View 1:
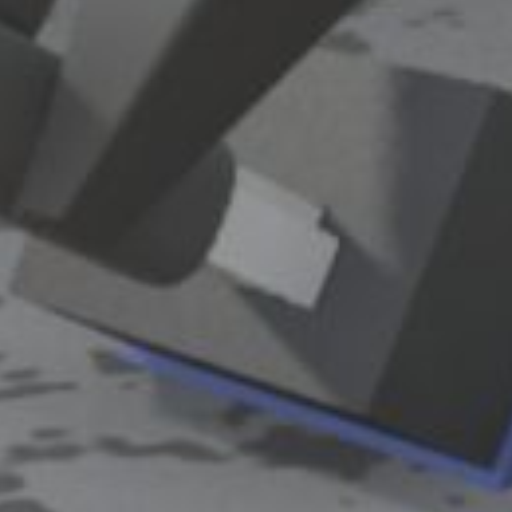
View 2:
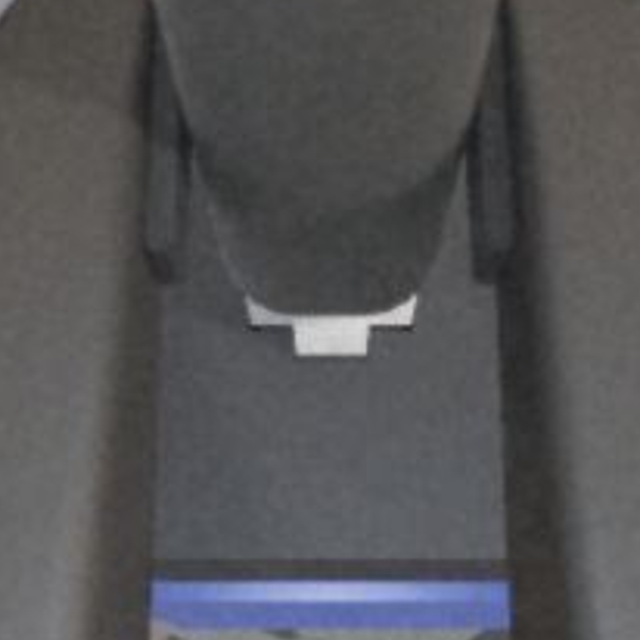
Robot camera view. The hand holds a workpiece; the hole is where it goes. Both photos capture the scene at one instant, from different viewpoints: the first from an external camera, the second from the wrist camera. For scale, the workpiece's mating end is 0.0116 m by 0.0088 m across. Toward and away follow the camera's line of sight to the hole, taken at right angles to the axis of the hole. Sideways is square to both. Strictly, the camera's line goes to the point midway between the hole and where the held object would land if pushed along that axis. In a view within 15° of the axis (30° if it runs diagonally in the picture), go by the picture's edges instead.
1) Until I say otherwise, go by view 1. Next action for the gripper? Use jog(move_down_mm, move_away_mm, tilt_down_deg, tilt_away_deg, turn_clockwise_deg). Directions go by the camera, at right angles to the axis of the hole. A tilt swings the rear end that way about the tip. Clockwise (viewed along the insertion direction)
jog(-0.1, 0.0, 0, 0, 0)
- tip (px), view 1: (283, 262)
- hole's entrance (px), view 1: (285, 261)
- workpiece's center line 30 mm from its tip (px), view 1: (54, 151)
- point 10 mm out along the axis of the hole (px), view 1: (212, 226)
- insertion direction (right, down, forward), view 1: [0.71, 0.21, 0.67]
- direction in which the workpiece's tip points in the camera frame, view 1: [0.71, 0.21, 0.67]
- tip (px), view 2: (331, 282)
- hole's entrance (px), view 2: (331, 284)
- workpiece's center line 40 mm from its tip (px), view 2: (327, 23)
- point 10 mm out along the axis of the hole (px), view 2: (331, 240)
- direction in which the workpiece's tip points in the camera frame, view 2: [0.02, 0.40, 0.92]
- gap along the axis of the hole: 0.2 mm
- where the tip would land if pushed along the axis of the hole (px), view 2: (331, 282)
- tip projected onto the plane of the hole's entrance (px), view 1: (284, 262)

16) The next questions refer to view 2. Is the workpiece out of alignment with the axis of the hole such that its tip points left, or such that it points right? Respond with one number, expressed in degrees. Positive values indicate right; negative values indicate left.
0
